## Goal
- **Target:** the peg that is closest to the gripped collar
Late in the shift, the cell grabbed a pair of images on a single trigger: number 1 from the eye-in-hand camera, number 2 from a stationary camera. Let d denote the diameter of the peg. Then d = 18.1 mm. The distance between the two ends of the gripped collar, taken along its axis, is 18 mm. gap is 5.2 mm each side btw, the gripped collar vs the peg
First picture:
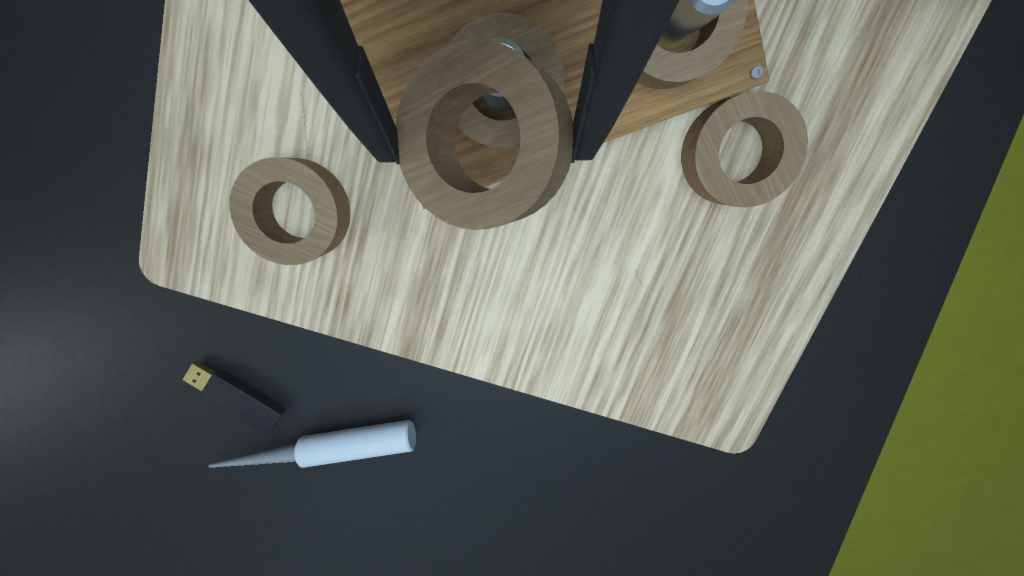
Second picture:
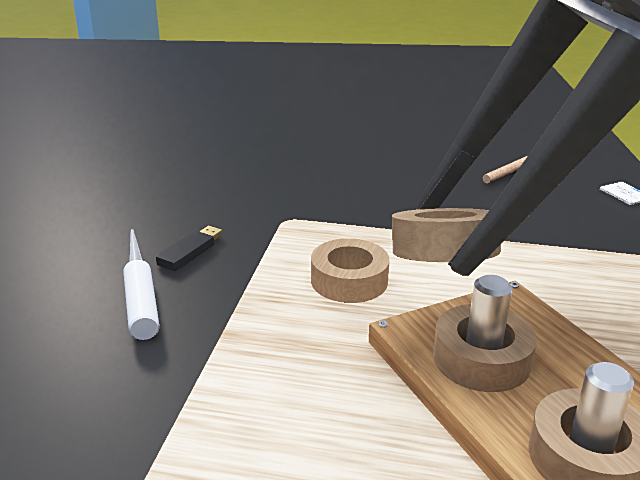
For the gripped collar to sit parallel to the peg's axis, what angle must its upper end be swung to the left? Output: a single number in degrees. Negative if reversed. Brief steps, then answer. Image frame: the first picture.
Lower end at (496, 142)
10 mm back along its center line: (483, 141)
If it were straight, that would be at (495, 140)
The difference has a component of 12.2 px to the left
At about 3.47 px/mm, that's 12.2 / 3.47 = 3.5 mm
Its upper end leans asin(3.5 / 10) = 20° that way, so its lower end points to the right
So: -20
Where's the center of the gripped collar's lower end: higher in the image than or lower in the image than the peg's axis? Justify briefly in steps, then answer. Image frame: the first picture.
Lower end at (496, 142), peg at (499, 66)
Gap along the axis ≈ 17.7 mm
Pushed straight on, it lands at (498, 145)
Its miss has a component of 79.0 px toward the bottom of the picture
Scale that way ≈ 3.15 px/mm
Offset = 79.0 / 3.15 = 25.1 mm
So: Lower
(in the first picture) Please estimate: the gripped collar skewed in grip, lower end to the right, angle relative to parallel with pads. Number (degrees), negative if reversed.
+21
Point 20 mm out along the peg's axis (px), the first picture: (497, 51)
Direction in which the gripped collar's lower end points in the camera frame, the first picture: [0.36, -0.25, 0.90]
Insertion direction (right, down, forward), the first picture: [0.00, -0.26, 0.96]
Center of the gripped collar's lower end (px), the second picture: (445, 252)
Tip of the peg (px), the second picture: (493, 282)
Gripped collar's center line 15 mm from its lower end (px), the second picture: (445, 220)
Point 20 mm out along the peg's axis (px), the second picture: (499, 246)
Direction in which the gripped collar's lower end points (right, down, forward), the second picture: [0.04, 0.99, 0.16]
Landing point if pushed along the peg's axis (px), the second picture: (442, 284)
